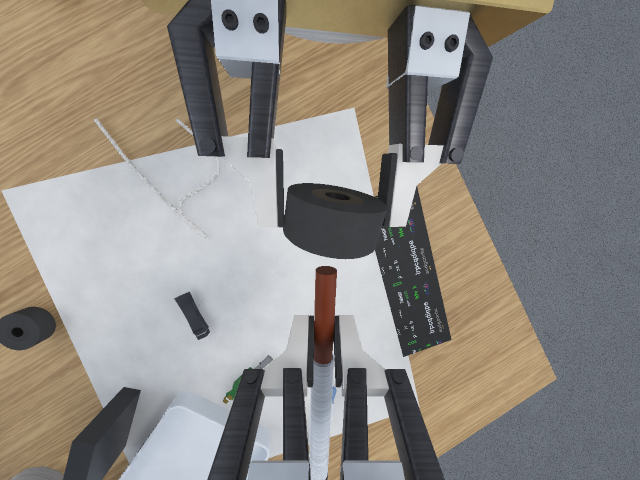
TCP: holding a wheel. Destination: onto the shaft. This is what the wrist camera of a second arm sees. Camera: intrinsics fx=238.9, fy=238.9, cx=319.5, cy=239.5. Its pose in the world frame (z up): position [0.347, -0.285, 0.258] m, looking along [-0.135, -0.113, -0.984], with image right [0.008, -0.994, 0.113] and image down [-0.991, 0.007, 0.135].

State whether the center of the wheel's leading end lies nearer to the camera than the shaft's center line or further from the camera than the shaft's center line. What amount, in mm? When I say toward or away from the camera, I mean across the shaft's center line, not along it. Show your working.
Leading end at (329, 236), shaft at (326, 270)
Gap along the axis ≈ 14.2 mm
Pushed straight on, it lands at (328, 269)
Its miss has a component of 1.1 px further from the camera
Scale that way ≈ 1.03 px/mm
Offset = 1.1 / 1.03 = 1.1 mm
Answer: Further, 1.1 mm
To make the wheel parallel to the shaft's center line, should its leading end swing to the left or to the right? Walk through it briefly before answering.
Leading end at (329, 236)
10 mm back along its center line: (334, 212)
If it were straight, that would be at (330, 211)
The difference has a component of 3.8 px to the right
At about 2.62 px/mm, that's 3.8 / 2.62 = 1.5 mm
Its back end leans asin(1.5 / 10) = 9° that way, so its leading end points to the left
Answer: Right
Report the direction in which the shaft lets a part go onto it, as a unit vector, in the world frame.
[-0.98, 0.00, -0.18]
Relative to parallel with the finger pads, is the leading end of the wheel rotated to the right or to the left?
Left
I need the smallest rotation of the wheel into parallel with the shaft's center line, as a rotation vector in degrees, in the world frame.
[-1, 7, 7]
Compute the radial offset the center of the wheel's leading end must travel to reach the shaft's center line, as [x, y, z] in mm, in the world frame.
[-0.2, 0.9, 0.9]
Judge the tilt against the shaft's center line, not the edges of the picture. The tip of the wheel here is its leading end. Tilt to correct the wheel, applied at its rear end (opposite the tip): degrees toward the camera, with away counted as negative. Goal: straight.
-6°
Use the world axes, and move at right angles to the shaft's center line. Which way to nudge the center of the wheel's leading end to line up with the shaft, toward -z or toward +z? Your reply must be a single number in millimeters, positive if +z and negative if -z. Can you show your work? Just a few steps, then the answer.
Move to the right ≈ -0.7 mm, along [-0.03, -0.99, 0.15]
Move further from the camera ≈ -1.1 mm, along [0.18, -0.16, -0.97]
z: -0.7 × 0.15 + -1.1 × -0.97 = 1.0 mm
Answer: 1.0
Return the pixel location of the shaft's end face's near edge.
(326, 275)
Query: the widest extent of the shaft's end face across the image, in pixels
22 px
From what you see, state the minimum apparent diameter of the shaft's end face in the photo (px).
9 px
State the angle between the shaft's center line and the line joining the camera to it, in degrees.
65 deg
